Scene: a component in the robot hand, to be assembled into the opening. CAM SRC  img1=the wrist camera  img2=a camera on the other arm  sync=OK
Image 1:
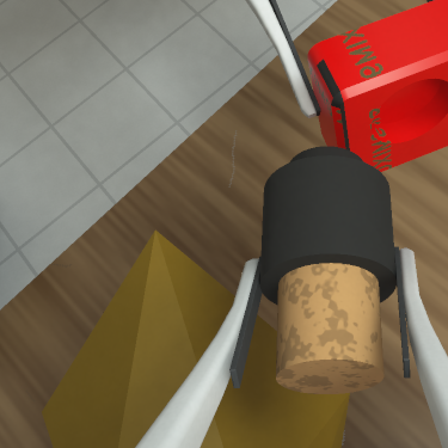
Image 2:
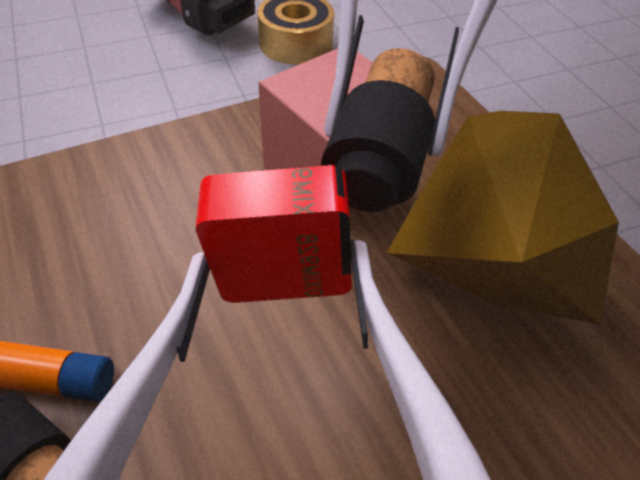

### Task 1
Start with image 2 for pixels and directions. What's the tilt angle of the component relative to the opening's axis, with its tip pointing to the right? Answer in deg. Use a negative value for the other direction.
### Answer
-20.3

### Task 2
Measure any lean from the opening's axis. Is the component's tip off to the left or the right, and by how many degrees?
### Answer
The left, 20.3°

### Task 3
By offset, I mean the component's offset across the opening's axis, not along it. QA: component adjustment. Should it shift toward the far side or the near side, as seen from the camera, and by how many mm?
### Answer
Near side, 1.8 mm

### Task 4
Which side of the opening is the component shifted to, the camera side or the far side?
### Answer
The far side, 1.8 mm.

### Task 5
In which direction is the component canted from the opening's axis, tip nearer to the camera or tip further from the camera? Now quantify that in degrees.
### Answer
4.0 deg further

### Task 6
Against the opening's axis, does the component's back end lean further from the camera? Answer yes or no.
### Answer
no
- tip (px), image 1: [326, 170]
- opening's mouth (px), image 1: [413, 112]
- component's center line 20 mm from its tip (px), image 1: [328, 246]
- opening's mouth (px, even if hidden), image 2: [275, 206]
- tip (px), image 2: [362, 191]
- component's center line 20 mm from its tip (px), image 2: [380, 140]
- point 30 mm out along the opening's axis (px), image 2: [275, 130]
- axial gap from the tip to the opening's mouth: 4.7 mm
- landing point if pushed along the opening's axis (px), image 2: [364, 204]
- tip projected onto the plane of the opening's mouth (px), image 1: [319, 154]

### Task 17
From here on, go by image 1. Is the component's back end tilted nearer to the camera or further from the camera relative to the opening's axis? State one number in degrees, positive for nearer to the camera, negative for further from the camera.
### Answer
8.3
